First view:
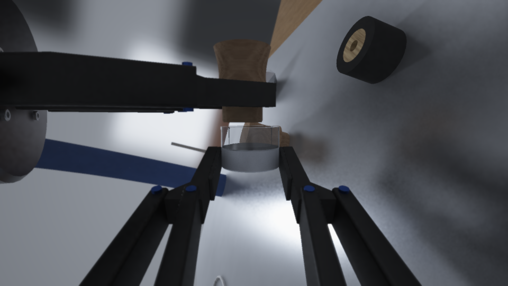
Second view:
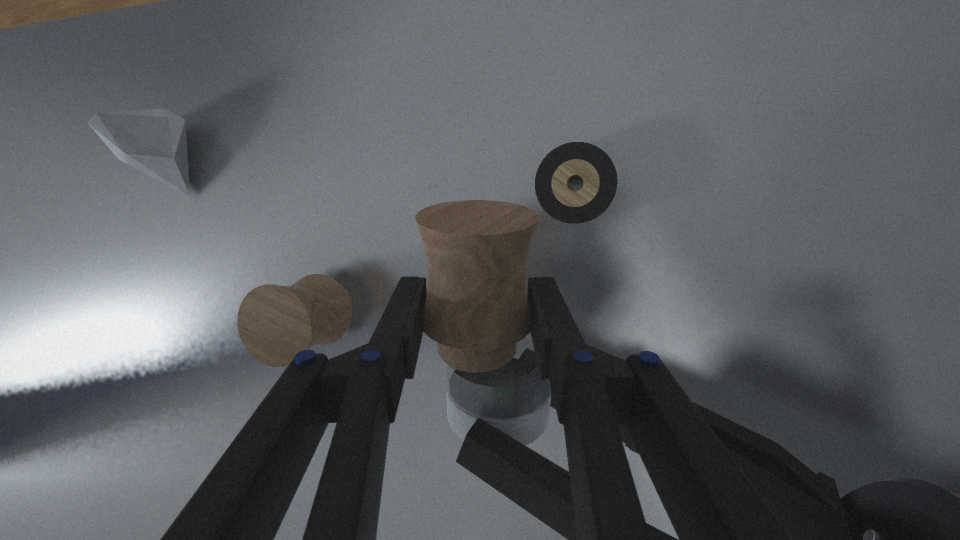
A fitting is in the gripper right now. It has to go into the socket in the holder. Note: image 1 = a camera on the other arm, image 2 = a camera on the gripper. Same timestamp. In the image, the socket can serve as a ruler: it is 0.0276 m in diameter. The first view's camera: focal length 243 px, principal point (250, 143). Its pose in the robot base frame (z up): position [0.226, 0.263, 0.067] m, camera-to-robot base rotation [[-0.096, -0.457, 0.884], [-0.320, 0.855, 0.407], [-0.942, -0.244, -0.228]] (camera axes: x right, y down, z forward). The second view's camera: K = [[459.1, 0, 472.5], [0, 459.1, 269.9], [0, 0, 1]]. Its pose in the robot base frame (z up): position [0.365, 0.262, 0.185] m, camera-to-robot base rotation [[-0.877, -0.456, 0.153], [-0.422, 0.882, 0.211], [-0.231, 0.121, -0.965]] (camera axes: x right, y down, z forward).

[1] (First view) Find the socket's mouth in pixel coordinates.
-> (250, 126)
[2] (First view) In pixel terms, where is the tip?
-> (242, 122)
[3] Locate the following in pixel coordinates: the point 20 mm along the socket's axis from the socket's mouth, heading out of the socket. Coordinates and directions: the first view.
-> (250, 94)
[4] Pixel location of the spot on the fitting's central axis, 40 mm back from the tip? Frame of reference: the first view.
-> (242, 59)
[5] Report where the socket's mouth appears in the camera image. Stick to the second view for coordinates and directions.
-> (499, 353)
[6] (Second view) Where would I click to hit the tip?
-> (476, 350)
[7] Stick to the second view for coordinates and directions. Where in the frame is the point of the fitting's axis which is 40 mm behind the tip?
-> (477, 238)
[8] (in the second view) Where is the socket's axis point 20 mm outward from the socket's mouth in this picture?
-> (500, 301)
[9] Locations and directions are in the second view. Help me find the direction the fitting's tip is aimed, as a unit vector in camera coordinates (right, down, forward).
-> [0.00, 0.92, 0.39]
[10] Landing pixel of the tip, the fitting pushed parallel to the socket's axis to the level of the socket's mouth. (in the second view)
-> (476, 356)
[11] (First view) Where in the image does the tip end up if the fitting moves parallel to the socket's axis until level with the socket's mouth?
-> (242, 126)
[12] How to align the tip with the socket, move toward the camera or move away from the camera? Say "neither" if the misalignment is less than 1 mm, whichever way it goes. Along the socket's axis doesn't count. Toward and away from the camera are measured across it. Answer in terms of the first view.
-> Toward
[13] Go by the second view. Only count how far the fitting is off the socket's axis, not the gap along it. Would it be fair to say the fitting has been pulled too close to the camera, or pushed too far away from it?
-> pulled
